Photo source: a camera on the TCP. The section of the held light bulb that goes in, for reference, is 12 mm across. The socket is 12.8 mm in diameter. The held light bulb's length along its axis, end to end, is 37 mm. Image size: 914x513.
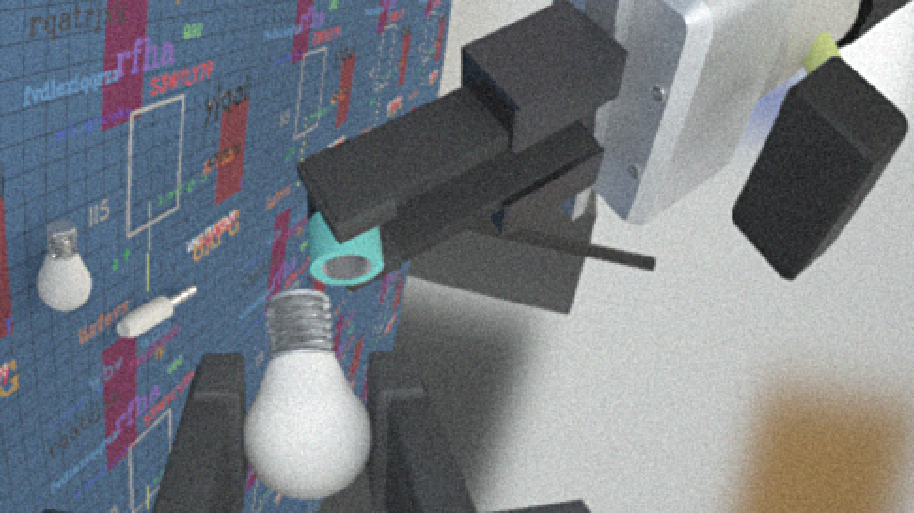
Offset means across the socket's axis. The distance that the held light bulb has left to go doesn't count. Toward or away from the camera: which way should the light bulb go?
Away from the camera

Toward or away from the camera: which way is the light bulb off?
Toward the camera

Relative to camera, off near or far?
Near

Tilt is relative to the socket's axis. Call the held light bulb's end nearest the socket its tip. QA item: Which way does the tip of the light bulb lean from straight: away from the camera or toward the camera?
The tip leans 7° toward the camera.

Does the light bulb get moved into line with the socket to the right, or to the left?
right
